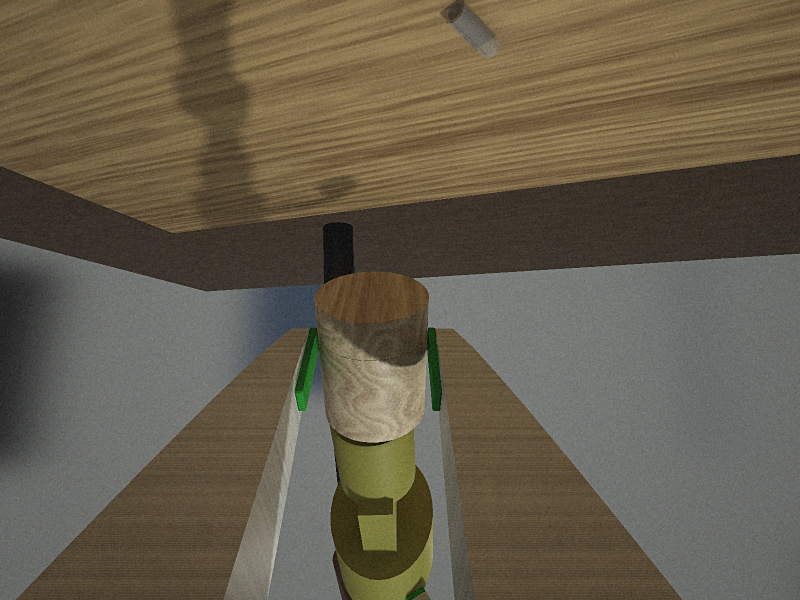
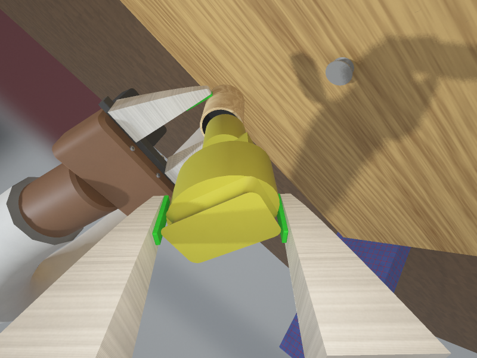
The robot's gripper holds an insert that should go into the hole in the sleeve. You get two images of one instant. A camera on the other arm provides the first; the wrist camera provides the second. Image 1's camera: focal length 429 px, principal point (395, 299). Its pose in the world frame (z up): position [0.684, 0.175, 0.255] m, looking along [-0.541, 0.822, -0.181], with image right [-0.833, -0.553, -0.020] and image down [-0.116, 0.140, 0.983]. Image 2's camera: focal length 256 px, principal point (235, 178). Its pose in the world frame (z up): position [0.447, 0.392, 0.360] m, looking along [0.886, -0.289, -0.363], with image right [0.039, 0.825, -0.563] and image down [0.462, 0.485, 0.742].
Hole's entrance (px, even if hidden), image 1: (375, 406)
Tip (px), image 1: (370, 413)
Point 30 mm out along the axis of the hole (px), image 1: (376, 467)
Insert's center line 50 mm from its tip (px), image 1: (380, 496)
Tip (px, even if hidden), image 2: (225, 132)
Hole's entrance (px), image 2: (221, 127)
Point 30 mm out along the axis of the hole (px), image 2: (217, 150)
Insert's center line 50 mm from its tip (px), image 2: (223, 169)
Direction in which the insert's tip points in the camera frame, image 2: [-0.01, -0.60, 0.80]
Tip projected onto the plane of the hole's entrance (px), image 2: (226, 127)
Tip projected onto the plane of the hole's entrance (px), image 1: (370, 400)

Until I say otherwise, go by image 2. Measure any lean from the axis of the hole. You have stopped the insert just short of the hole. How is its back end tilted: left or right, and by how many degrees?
Right, 2°

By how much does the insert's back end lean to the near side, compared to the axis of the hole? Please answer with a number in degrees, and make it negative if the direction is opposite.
+5

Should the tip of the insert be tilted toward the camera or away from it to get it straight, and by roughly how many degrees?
Toward the camera, 5°

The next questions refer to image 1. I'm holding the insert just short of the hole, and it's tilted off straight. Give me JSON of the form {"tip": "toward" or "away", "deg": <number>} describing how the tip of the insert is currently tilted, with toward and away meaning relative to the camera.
{"tip": "toward", "deg": 5}

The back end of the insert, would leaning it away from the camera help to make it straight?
No

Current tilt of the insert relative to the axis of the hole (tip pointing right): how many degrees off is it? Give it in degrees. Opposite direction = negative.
-3
